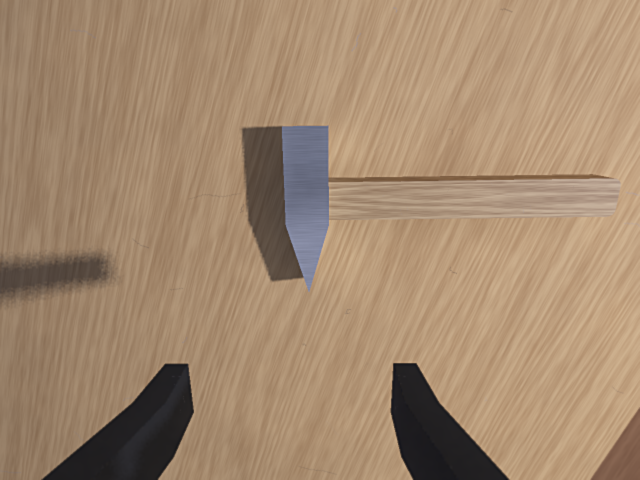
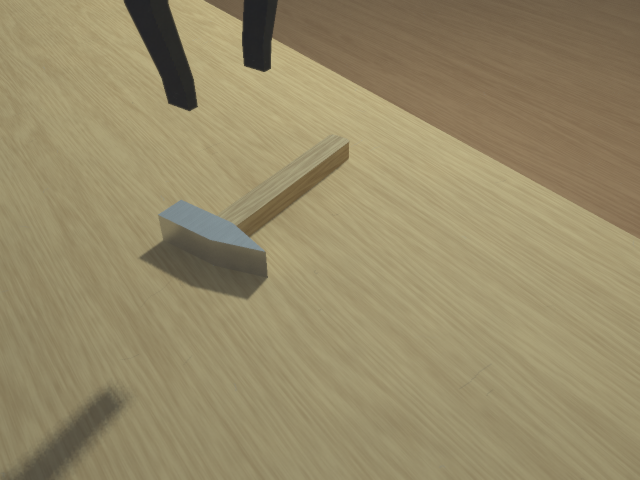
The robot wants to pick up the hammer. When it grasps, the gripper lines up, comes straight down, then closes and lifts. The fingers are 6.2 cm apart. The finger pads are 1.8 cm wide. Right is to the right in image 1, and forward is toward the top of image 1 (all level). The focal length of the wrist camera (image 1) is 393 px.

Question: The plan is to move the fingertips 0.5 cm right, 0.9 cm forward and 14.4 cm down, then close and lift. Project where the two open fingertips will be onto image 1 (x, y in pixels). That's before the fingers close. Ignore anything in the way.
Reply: [268, 234] and [363, 233]

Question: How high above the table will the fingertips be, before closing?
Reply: 0.8 cm

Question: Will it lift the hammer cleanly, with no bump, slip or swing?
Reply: Yes

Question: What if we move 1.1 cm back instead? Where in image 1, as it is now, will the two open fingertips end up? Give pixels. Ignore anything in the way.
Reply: [194, 417] and [390, 417]

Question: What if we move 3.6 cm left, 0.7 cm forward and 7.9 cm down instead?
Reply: [168, 273] and [293, 273]

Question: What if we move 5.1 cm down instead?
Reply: [229, 312] and [372, 311]

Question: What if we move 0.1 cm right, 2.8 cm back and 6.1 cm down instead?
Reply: [239, 355] and [369, 355]

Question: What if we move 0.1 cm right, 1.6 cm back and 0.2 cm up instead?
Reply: [196, 435] and [392, 435]

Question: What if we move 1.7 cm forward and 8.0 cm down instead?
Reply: [239, 253] and [366, 253]

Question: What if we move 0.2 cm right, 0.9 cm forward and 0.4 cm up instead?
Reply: [192, 371] and [404, 371]

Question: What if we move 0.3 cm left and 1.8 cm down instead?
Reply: [197, 354] and [373, 354]
